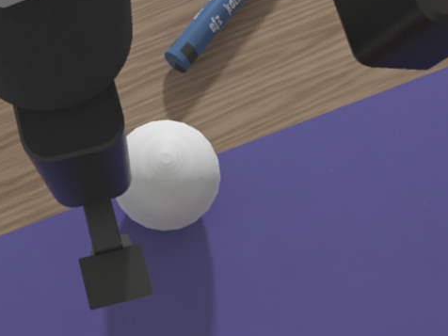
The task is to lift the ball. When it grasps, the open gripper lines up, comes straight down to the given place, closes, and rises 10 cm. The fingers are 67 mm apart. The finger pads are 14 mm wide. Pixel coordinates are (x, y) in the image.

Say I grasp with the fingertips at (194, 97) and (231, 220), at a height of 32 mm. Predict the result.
It slips out as the fingers close.
